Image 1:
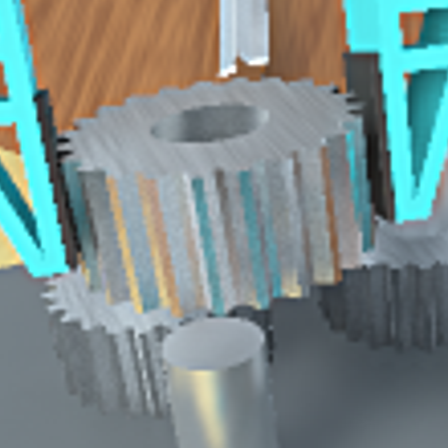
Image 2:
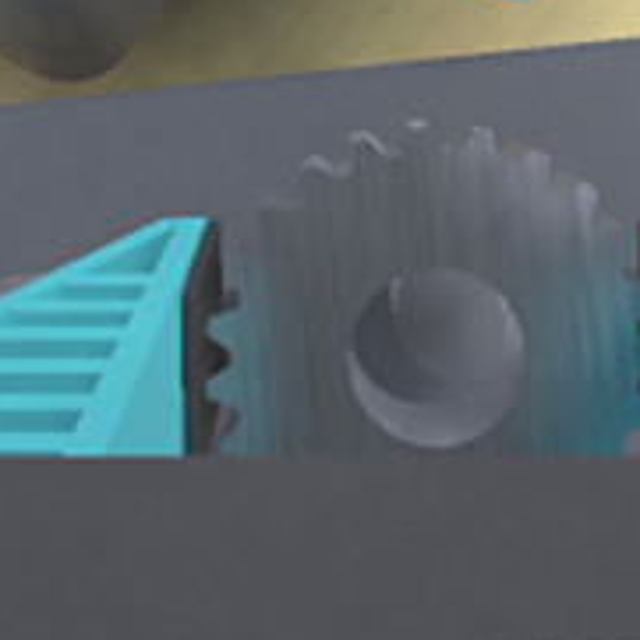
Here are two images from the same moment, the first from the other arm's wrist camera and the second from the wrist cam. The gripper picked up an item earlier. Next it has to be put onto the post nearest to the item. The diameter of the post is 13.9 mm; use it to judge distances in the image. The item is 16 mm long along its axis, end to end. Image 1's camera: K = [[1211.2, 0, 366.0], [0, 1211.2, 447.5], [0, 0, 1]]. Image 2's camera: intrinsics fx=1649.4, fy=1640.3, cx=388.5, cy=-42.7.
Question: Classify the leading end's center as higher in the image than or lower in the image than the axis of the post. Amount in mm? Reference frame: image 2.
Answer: lower, 0.3 mm
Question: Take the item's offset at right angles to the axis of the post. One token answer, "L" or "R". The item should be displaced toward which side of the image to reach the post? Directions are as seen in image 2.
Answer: R
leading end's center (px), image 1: (230, 249)
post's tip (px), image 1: (212, 342)
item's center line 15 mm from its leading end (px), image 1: (212, 134)
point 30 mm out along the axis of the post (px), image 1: (177, 125)
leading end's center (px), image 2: (426, 325)
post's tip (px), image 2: (464, 310)
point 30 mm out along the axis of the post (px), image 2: (485, 343)
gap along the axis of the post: 12.9 mm
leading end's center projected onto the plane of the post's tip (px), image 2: (422, 312)
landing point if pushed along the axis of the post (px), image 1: (242, 336)
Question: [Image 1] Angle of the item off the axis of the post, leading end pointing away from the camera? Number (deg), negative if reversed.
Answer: -3
